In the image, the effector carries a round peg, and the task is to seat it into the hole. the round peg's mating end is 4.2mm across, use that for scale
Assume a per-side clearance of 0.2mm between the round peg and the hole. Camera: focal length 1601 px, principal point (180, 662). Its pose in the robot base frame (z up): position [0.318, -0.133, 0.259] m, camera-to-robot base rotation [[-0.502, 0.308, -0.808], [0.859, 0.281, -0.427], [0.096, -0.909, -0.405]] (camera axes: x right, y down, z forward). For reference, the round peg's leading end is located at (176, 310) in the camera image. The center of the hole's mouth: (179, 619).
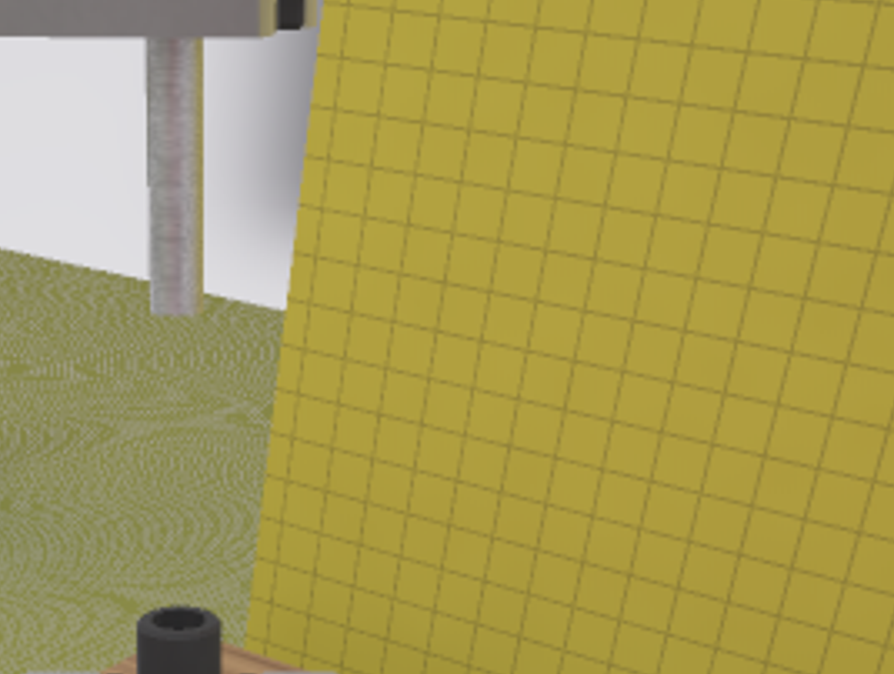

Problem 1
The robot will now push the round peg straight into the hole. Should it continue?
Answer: Yes. It's lined up and straight, so slide it straight in.

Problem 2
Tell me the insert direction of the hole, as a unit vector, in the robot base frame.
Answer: [-0.04, 0.10, -0.99]

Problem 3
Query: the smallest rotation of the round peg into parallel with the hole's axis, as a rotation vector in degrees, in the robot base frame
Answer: [0, 0, 0]

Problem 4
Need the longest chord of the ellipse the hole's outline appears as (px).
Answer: 55 px

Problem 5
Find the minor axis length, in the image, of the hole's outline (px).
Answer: 20 px

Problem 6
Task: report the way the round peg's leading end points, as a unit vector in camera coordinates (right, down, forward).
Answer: [0.01, 0.92, 0.39]

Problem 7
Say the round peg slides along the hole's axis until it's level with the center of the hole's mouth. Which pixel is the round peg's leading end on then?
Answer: (180, 618)

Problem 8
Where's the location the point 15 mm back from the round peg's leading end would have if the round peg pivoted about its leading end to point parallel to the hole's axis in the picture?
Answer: (174, 103)

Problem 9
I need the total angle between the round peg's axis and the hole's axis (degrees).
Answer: 0 deg
